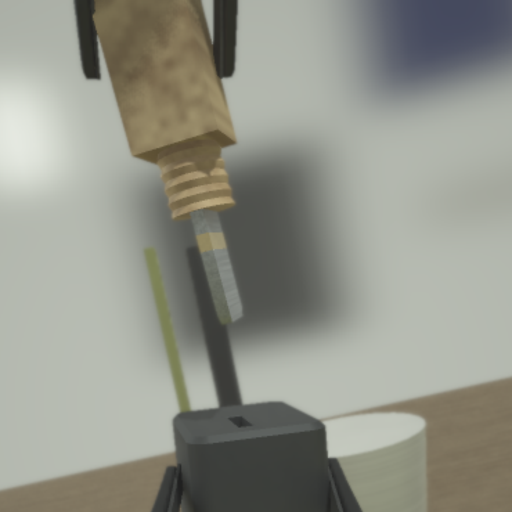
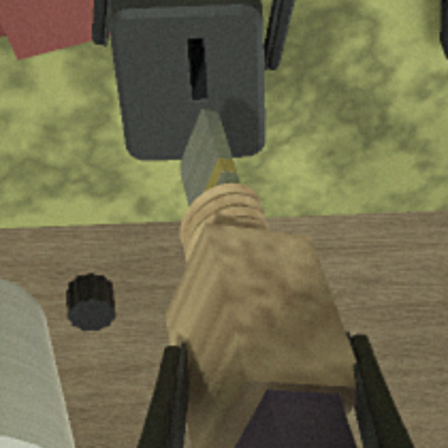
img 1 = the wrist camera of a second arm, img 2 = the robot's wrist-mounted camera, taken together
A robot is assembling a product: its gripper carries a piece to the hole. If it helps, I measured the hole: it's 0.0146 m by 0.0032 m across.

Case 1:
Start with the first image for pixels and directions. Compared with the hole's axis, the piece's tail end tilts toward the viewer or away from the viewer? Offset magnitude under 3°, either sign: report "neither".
neither
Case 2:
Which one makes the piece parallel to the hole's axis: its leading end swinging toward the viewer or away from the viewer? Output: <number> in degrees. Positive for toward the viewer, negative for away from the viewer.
2
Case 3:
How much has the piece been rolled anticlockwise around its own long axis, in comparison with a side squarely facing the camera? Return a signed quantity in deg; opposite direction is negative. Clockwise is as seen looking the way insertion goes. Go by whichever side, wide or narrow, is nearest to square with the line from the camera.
-12
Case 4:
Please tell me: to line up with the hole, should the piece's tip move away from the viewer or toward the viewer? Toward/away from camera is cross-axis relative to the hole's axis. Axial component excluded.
Away
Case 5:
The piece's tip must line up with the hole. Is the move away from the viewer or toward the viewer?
Away
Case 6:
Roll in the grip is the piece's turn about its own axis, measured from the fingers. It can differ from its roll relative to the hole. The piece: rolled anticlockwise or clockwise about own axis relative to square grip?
Clockwise
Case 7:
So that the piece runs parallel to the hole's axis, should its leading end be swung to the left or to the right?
Left
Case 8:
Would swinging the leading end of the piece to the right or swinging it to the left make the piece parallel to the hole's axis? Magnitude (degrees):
Left, 10°
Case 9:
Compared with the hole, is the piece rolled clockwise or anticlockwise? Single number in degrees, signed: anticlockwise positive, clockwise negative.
-22
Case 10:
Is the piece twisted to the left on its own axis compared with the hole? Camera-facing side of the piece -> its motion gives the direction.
Yes
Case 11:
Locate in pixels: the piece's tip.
[232, 320]
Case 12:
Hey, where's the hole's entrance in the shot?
[240, 420]
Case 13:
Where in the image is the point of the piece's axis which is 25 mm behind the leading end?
[201, 201]
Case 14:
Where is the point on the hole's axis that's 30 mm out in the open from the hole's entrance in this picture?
[227, 281]
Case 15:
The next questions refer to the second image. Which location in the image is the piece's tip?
[196, 136]
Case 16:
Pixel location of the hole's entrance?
[197, 70]
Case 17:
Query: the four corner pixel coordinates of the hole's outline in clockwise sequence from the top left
[186, 39], [203, 38], [207, 100], [191, 100]
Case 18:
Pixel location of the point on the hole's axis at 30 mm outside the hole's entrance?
[198, 173]
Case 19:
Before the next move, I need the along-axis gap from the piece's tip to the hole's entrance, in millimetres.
21.9 mm
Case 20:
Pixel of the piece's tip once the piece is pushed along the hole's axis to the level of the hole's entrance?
[196, 63]
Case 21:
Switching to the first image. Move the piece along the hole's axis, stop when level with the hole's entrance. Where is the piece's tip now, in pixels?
[241, 421]
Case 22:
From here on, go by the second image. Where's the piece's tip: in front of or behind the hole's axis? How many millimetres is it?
In front, 1.6 mm
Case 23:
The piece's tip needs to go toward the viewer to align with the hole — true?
No
